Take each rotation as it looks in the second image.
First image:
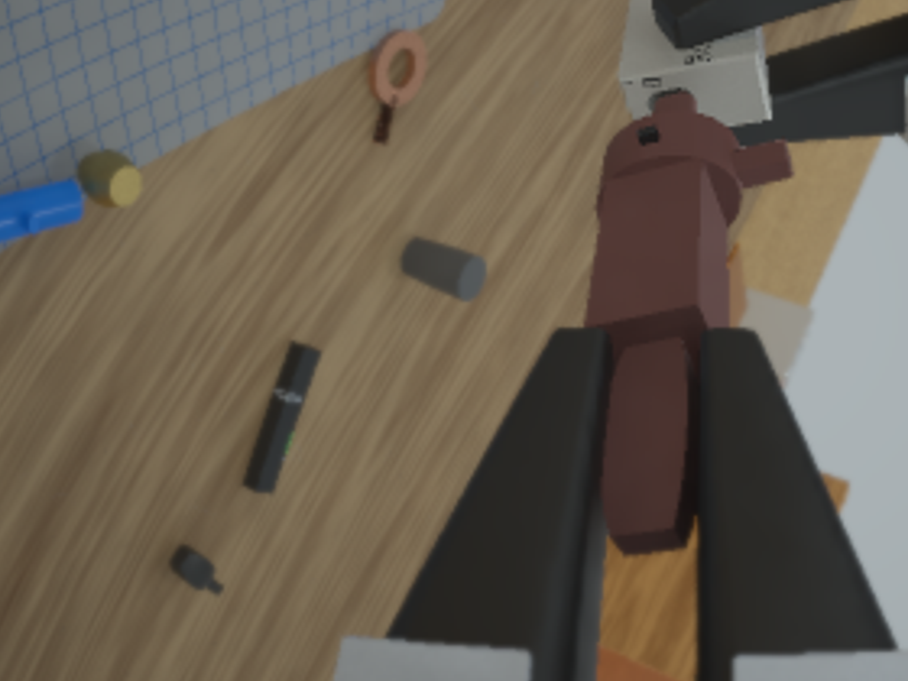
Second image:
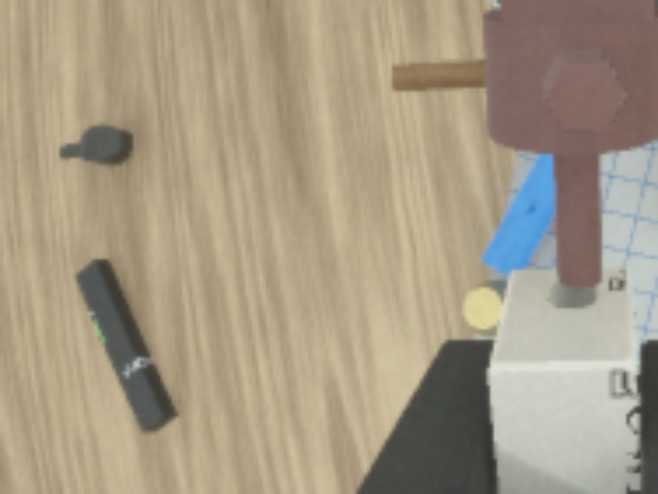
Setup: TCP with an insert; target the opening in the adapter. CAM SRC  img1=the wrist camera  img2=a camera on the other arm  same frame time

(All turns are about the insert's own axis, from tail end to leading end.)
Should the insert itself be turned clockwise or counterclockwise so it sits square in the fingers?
Clockwise
